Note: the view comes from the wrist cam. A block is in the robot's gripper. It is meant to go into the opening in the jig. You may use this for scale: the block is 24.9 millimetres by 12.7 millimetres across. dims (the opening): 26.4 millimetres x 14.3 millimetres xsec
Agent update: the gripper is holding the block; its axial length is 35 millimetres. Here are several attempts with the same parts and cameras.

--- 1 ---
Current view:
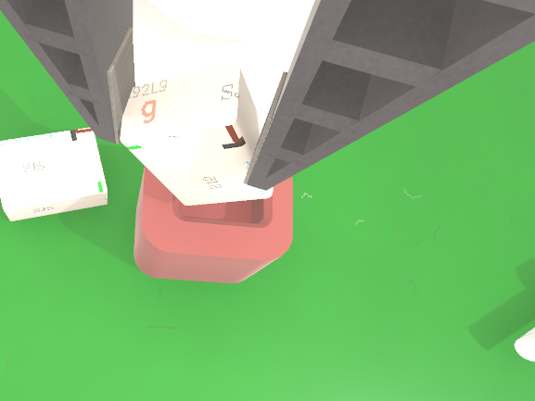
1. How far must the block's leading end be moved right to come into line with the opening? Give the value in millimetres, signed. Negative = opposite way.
2.3

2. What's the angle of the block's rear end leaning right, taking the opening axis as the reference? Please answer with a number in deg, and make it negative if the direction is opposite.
-32.3

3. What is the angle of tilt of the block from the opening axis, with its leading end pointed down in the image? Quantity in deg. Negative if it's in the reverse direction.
1.3

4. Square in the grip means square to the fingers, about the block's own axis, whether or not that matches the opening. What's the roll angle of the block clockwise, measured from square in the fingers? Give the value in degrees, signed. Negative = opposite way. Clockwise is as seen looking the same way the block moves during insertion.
-16.0

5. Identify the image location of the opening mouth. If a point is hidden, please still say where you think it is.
(223, 195)

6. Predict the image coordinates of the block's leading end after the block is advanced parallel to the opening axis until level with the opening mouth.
(215, 197)

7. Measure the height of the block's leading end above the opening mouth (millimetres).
11.6

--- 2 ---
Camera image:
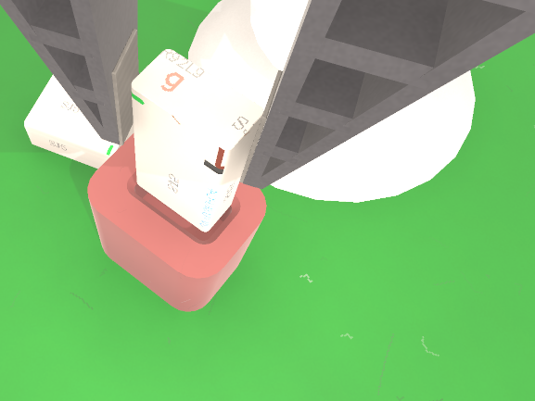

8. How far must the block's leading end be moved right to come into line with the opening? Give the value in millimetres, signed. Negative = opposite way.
-0.1

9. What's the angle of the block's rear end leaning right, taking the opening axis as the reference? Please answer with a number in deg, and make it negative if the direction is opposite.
0.1

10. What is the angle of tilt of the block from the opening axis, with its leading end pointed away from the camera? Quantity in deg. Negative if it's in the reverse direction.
-0.1

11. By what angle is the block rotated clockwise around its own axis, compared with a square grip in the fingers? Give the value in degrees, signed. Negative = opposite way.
19.3

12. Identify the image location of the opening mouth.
(183, 195)

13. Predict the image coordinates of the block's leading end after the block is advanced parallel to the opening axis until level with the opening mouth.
(183, 194)

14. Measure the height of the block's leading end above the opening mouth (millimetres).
1.5

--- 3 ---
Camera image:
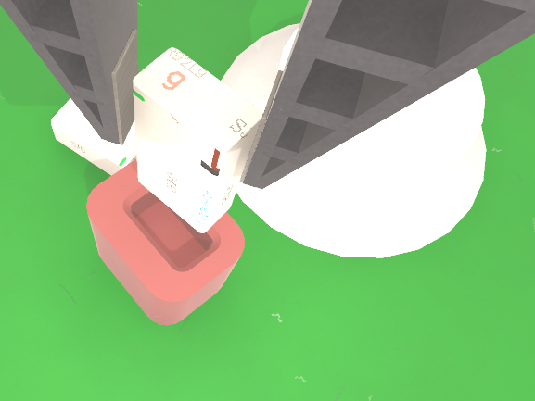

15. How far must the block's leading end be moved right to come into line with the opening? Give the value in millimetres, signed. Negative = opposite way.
-2.1

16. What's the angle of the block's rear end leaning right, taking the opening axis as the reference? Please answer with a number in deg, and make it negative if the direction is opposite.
-1.5

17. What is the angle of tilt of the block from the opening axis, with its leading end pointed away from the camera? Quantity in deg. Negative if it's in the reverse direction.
-1.6

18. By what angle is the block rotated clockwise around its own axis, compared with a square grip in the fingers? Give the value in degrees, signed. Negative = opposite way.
23.5

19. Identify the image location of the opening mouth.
(171, 222)

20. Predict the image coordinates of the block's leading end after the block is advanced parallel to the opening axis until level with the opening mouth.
(179, 214)

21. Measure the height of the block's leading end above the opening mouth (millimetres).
13.4
